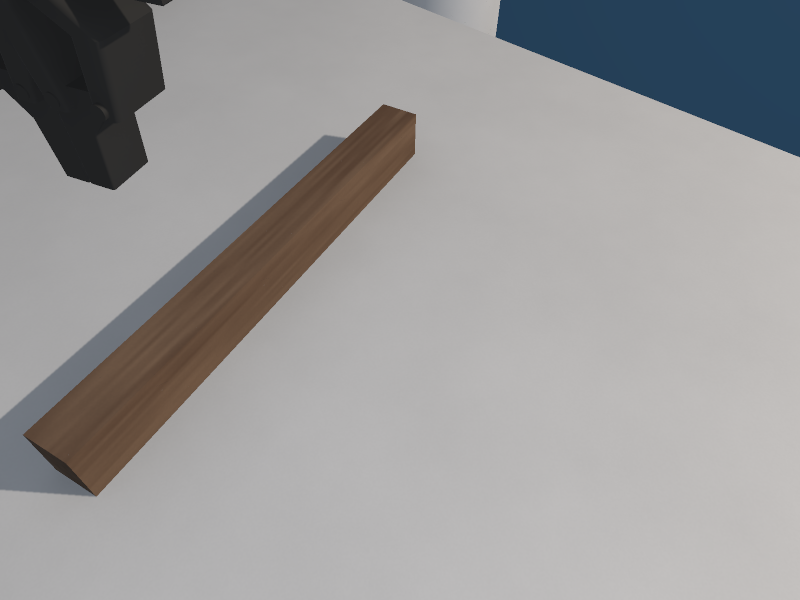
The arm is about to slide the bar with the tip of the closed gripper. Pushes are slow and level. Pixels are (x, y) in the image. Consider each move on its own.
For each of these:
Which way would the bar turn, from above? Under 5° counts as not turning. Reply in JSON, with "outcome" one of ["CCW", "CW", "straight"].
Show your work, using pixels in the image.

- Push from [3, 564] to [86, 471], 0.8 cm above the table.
Center of mass: [272, 255]
The line of the push goes through the center of mass.
That leaves almost no lever to turn it.
Answer: {"outcome": "straight"}

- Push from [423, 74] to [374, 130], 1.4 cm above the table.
Center of mass: [272, 255]
The line of the push goes through the center of mass.
That leaves almost no lever to turn it.
Answer: {"outcome": "straight"}
